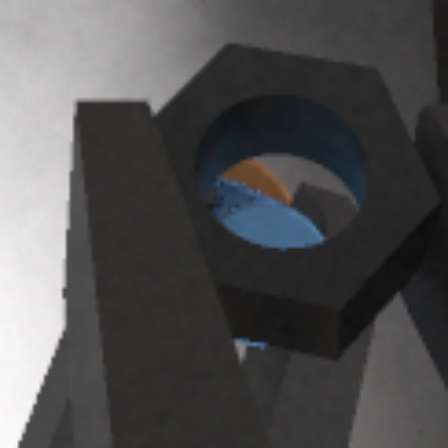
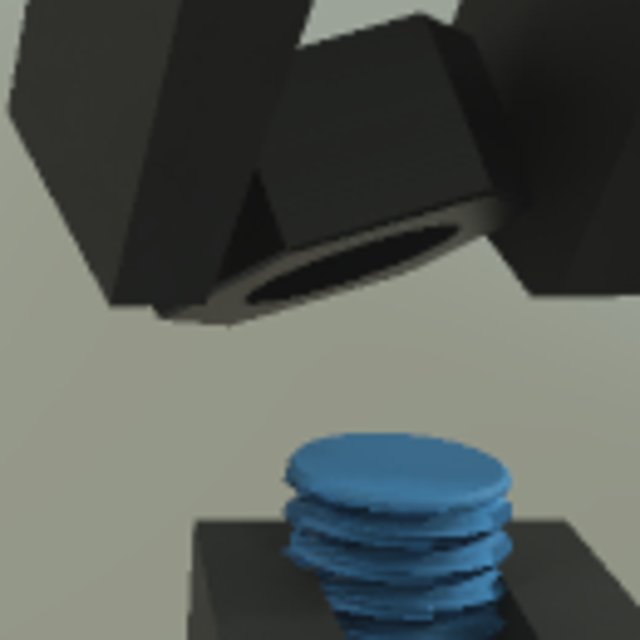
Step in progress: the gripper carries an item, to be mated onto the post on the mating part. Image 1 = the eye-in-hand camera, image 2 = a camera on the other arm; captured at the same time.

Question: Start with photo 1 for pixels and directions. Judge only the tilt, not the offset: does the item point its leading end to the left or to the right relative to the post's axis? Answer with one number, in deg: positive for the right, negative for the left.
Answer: 8

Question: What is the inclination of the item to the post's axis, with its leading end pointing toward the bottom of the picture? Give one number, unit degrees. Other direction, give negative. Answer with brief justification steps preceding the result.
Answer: Leading end at [280, 227]
10 mm back along its center line: [281, 170]
If it were straight, that would be at [306, 241]
The difference has a component of 68.9 px toward the top of the picture
At about 14.04 px/mm, that's 68.9 / 14.04 = 4.9 mm
Its back end leans asin(4.9 / 10) = 29° that way, so its leading end points toward the bottom of the picture
Final answer: 29

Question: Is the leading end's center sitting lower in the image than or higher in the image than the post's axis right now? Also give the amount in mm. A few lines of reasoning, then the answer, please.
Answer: Leading end at [280, 227], post at [264, 274]
Gap along the axis ≈ 9.7 mm
Pushed straight on, it lands at [258, 215]
Its miss has a component of 59.8 px toward the top of the picture
Scale that way ≈ 12.44 px/mm
Offset = 59.8 / 12.44 = 4.8 mm
Final answer: Higher, 4.8 mm
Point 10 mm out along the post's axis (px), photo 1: [287, 291]
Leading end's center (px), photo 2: [351, 265]
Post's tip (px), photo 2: [398, 463]
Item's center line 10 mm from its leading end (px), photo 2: [288, 96]
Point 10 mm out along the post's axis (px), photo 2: [403, 280]
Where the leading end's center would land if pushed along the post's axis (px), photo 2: [346, 437]

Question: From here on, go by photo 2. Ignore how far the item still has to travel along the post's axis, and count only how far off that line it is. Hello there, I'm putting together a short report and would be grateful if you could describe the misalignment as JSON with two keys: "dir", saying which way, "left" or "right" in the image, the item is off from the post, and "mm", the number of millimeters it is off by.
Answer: {"dir": "left", "mm": 2.7}

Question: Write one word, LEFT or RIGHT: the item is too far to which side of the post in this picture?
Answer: LEFT
